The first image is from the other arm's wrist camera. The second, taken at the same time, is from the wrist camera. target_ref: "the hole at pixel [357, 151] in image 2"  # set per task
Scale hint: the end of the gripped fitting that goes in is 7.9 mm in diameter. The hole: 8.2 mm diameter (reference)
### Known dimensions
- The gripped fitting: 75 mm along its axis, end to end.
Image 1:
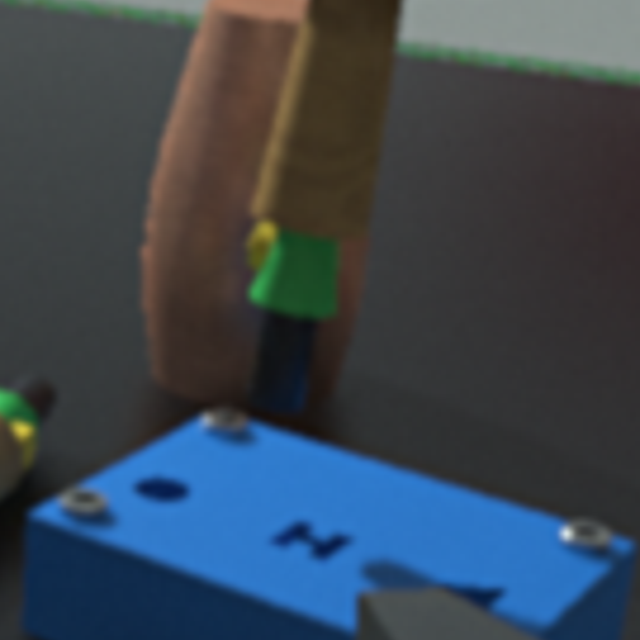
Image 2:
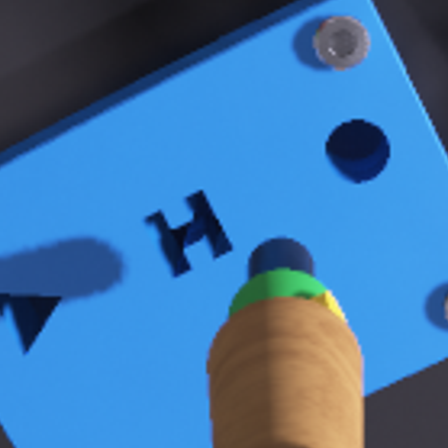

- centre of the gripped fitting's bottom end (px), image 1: [273, 403]
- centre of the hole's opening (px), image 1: [162, 489]
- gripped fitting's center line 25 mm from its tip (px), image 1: [309, 228]
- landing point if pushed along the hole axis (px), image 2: [281, 234]
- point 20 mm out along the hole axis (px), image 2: [364, 185]
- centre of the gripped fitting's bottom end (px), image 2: [280, 266]
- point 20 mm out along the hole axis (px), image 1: [173, 358]
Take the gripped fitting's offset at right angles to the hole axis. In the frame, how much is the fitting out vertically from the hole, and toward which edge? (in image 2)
10.8 mm, toward the bottom edge
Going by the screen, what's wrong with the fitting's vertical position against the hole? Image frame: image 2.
It's low
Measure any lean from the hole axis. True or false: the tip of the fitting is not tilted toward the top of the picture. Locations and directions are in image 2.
False
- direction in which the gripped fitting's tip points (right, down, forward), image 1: [-0.16, 0.94, 0.30]
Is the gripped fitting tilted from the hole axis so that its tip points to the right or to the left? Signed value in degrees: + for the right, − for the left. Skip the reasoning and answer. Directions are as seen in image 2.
-1
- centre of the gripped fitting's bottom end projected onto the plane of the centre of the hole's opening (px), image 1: [262, 504]
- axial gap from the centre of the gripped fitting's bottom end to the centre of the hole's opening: 15.5 mm
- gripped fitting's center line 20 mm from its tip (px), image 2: [283, 342]
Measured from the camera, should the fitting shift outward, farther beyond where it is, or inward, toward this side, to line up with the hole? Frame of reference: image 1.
Outward
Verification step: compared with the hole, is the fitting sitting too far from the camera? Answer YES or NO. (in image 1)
NO
